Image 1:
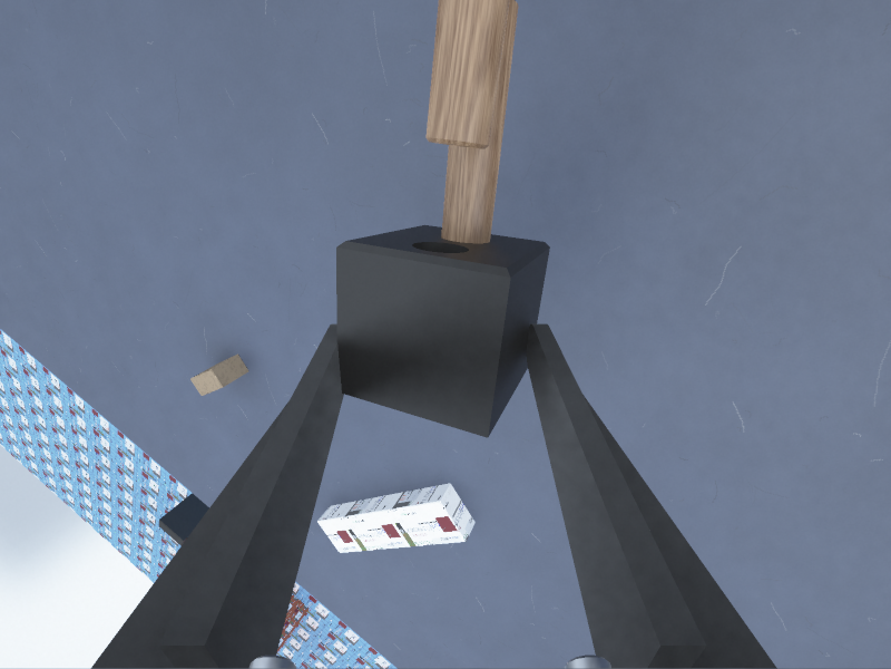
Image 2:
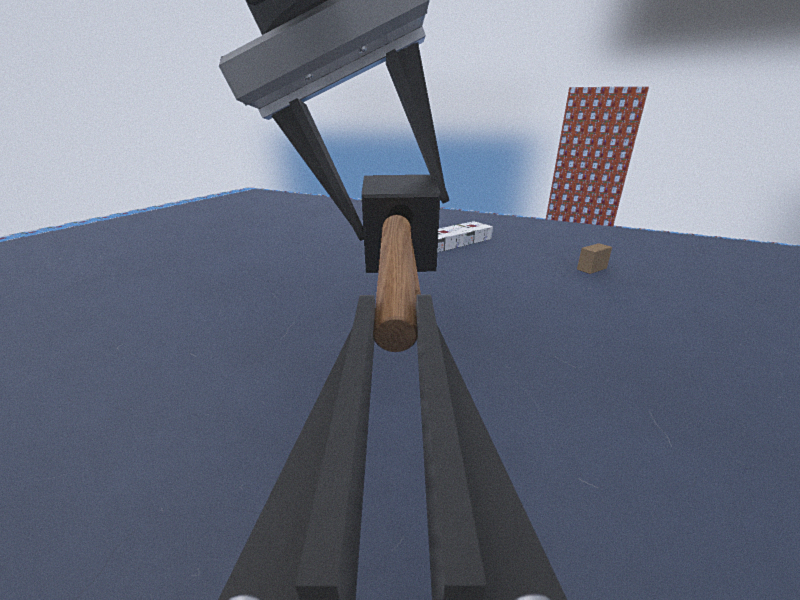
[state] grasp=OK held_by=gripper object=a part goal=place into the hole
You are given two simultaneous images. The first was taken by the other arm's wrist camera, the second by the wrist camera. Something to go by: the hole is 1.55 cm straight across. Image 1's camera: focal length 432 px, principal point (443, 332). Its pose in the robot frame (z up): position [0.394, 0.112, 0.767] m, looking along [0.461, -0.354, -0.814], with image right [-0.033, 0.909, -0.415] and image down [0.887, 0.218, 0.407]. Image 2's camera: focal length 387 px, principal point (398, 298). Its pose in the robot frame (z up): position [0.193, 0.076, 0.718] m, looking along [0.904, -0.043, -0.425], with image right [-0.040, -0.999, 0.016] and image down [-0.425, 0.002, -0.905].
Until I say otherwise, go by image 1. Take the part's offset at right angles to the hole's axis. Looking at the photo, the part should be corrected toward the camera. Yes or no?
No
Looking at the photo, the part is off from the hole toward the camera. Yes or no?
Yes
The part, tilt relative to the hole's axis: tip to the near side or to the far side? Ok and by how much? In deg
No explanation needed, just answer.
Far side, 1 degree
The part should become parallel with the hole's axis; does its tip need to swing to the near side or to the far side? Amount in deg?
Near side, 1 degree
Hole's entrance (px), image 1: (440, 247)
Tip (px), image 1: (457, 145)
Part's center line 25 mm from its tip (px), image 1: (471, 21)
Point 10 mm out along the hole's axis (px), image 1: (443, 209)
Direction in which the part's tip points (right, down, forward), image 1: [-0.12, 0.92, 0.38]
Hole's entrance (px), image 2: (400, 216)
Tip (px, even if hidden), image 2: (396, 228)
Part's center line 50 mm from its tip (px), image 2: (396, 270)
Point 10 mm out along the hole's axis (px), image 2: (401, 222)
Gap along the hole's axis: 25.4 mm
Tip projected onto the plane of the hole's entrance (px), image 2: (395, 212)
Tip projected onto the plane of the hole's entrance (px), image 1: (447, 250)
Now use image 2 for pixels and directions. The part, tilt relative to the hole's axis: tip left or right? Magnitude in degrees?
Right, 2 degrees
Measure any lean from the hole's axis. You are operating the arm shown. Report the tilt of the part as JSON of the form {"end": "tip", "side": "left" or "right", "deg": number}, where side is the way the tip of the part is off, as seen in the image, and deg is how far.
{"end": "tip", "side": "right", "deg": 2}
